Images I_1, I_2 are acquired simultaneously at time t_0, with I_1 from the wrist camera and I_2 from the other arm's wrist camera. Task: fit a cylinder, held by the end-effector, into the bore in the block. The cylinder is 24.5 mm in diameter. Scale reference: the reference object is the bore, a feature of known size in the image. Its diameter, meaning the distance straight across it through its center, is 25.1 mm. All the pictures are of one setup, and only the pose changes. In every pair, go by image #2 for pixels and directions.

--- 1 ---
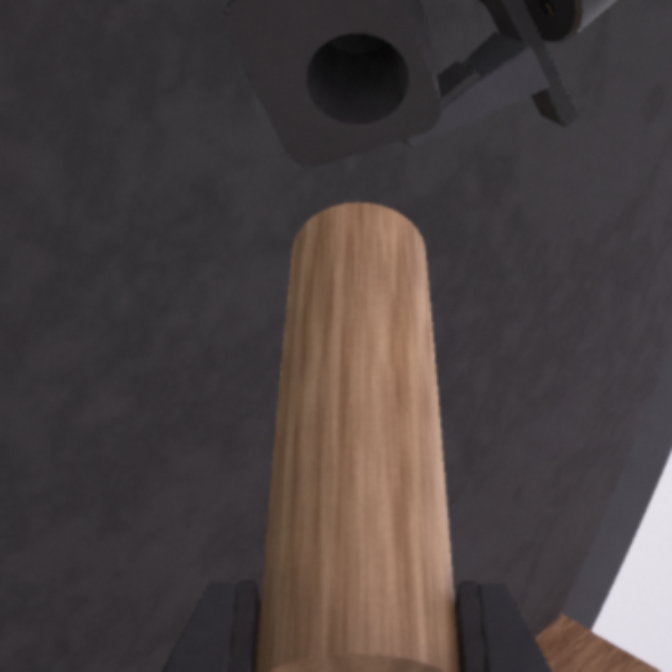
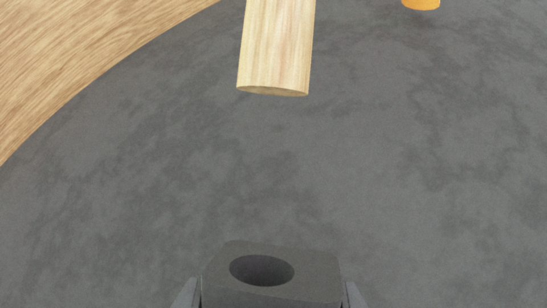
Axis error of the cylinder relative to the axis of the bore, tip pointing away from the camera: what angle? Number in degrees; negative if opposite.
0

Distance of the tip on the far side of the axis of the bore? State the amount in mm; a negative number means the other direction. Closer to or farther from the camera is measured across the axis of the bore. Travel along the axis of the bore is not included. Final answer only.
+0.7

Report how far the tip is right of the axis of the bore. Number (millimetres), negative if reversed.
-2.4

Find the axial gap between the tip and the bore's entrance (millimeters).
65.2 mm

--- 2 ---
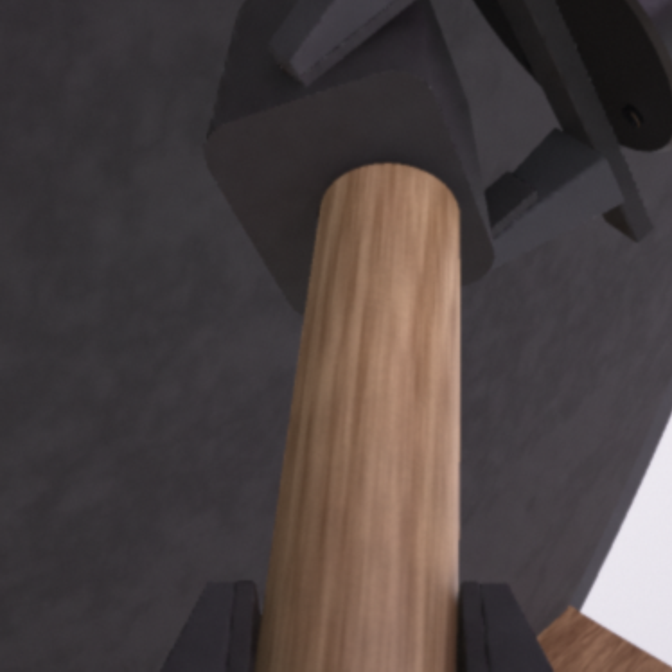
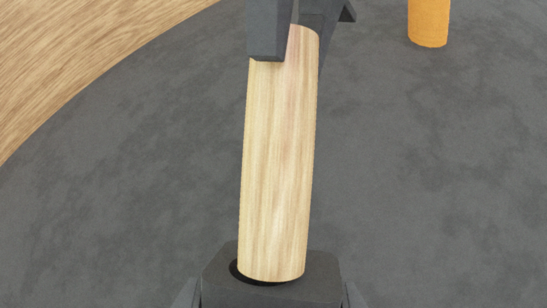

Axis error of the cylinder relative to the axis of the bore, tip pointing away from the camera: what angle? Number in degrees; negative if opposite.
-6

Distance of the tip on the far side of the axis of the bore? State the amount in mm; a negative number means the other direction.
-2.5

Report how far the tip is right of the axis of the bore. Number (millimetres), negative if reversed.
+3.3

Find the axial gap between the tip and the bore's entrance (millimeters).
2.5 mm

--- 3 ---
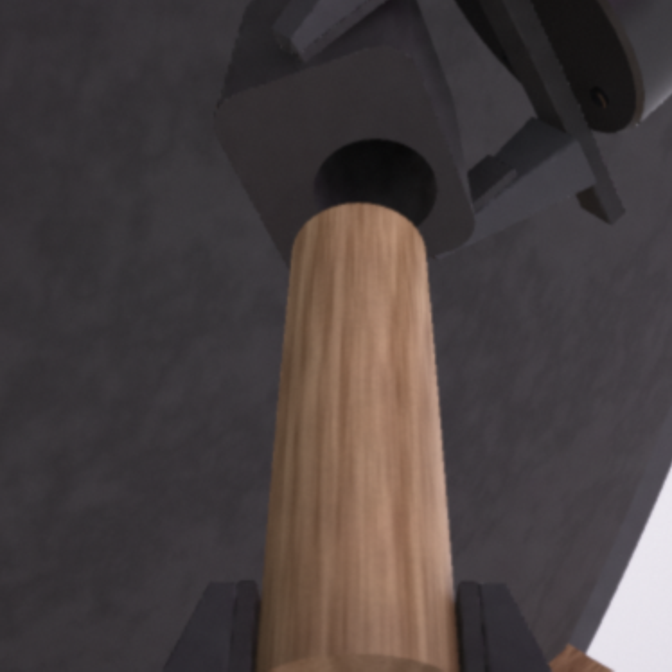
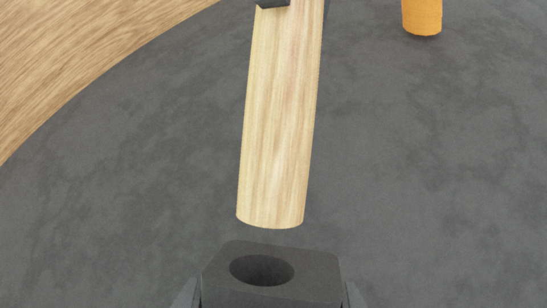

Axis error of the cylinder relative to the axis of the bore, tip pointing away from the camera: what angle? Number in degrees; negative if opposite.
0

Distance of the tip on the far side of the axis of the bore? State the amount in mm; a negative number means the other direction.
+3.2

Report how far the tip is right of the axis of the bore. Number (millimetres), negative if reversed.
+1.0

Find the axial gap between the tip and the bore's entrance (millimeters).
20.5 mm

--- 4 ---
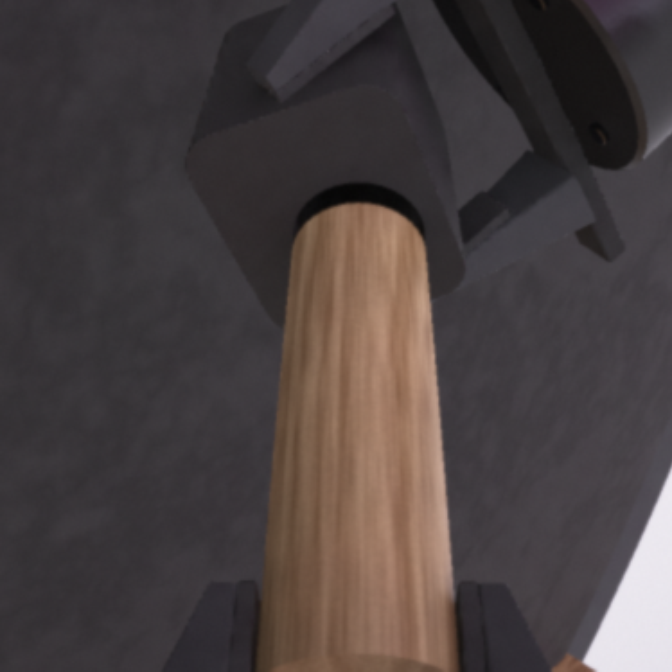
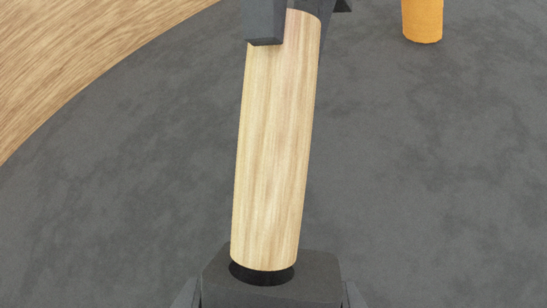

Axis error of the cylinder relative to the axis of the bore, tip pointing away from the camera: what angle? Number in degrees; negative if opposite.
0

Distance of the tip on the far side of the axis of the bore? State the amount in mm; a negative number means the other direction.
0.0

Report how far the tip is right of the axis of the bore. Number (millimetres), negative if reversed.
0.0

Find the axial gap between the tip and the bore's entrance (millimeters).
6.3 mm

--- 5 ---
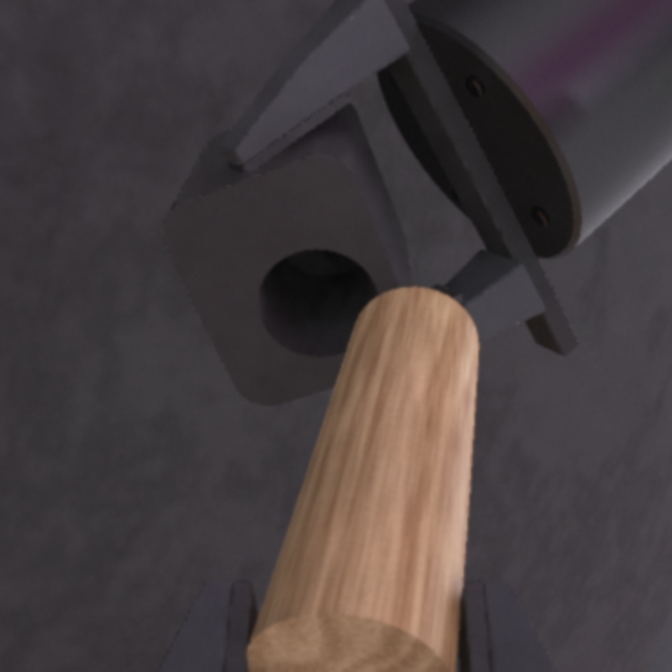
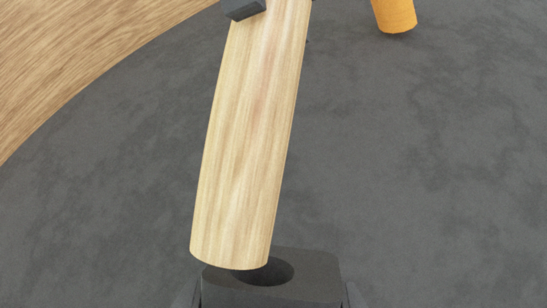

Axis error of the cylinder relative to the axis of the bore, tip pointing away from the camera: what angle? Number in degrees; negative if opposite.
-7

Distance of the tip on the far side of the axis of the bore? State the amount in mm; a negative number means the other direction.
-15.5

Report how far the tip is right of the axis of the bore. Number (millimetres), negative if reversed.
-11.7

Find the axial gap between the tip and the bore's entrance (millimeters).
13.3 mm

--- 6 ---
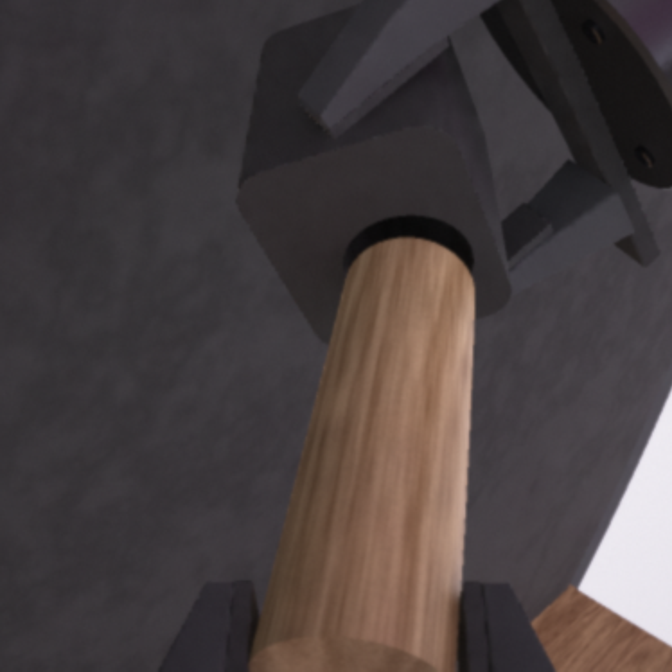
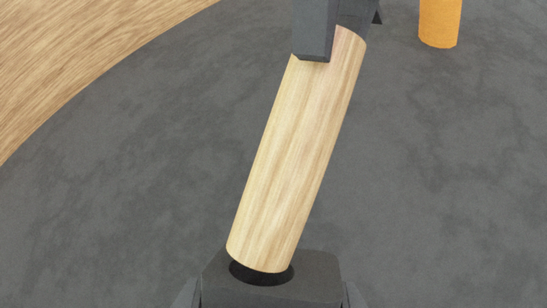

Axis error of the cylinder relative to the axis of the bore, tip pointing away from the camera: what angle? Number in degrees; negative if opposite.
-1

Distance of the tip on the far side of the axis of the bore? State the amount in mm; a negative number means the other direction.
+1.1

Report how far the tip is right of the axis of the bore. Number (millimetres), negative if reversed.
-2.1

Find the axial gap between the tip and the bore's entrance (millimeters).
5.5 mm
